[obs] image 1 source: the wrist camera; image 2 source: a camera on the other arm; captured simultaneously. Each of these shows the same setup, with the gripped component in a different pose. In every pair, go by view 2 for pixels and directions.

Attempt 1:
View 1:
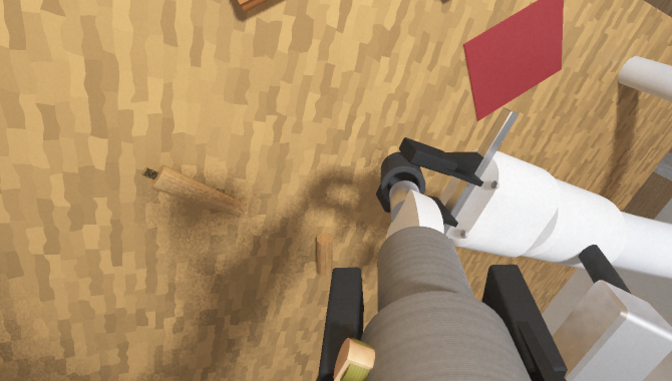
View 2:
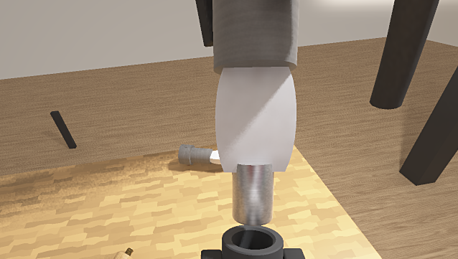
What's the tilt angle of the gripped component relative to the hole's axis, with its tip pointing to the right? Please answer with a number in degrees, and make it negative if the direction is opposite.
0

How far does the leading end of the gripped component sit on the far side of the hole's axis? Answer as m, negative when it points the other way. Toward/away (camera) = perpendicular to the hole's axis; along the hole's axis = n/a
0.000

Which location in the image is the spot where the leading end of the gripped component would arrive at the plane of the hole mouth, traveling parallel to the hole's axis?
(252,237)

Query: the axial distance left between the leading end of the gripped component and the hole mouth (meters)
0.008 m

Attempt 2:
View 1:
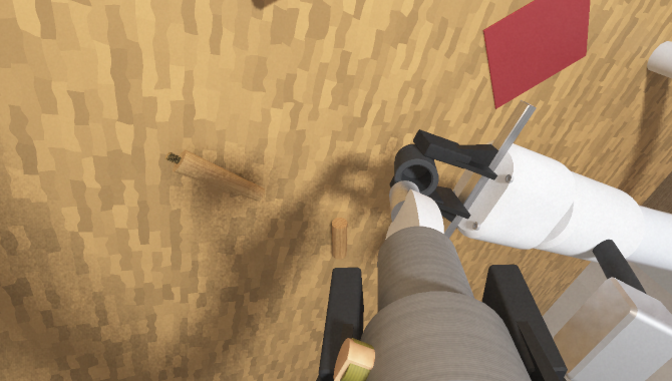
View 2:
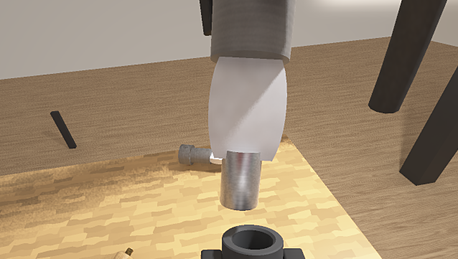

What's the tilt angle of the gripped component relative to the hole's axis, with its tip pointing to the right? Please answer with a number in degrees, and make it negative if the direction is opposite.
-4

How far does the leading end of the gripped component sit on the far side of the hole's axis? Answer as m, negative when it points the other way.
0.004

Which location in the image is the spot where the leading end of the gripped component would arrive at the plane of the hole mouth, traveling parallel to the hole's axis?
(238,231)

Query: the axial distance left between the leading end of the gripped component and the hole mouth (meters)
0.011 m

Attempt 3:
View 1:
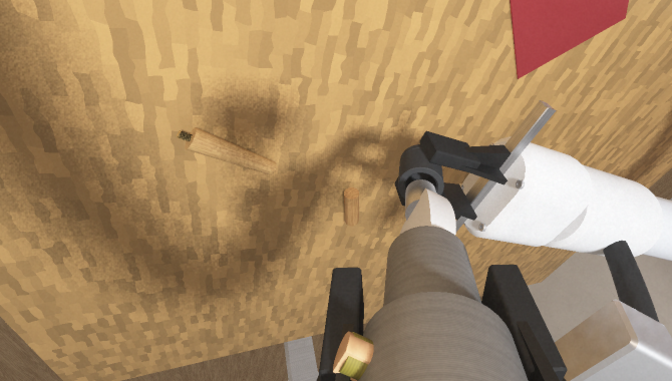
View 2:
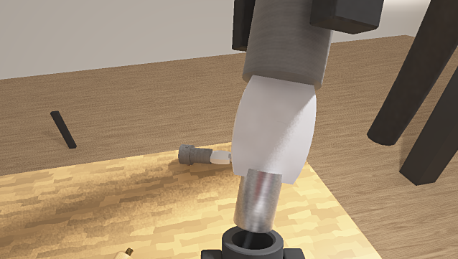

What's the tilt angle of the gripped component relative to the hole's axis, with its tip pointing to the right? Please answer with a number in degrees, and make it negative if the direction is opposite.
-10

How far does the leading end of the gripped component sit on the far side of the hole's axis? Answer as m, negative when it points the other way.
0.000

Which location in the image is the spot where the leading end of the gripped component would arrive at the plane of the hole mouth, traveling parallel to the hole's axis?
(252,237)

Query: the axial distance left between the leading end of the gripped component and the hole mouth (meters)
0.005 m

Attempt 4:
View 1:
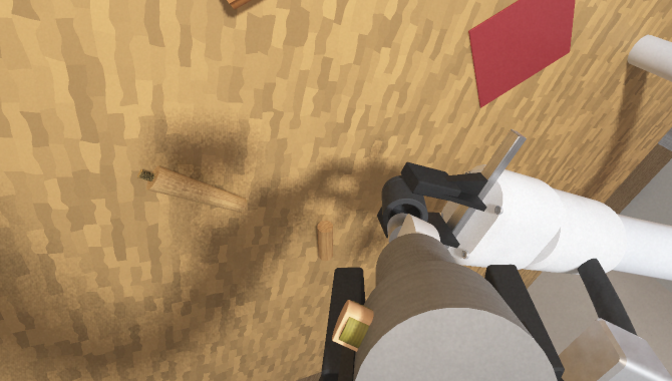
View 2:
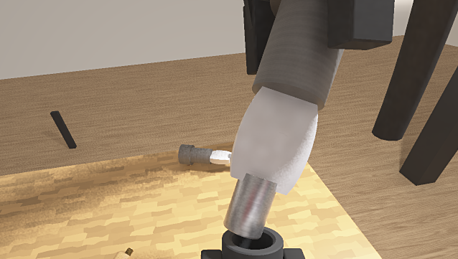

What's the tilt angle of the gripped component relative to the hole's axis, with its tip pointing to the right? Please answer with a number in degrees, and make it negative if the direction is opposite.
-18

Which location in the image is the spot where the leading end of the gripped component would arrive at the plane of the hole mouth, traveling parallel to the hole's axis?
(241,237)

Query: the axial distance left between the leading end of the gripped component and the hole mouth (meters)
0.003 m

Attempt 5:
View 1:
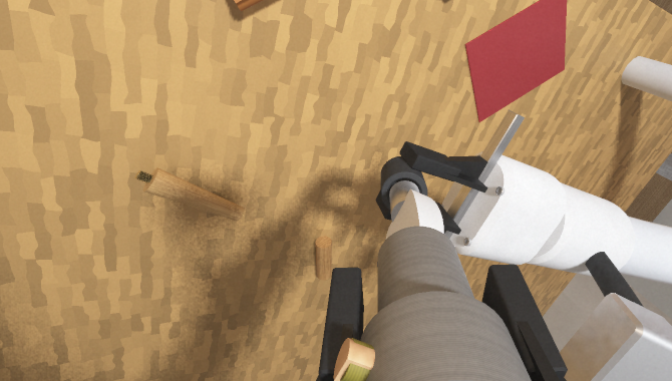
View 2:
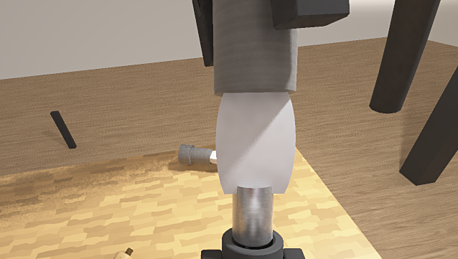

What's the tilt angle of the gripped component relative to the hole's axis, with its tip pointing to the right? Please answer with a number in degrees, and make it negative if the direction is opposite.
0

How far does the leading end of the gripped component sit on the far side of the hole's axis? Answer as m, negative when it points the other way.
0.000

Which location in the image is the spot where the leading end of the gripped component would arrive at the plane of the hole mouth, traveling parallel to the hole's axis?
(252,237)

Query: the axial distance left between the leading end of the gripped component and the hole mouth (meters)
0.000 m
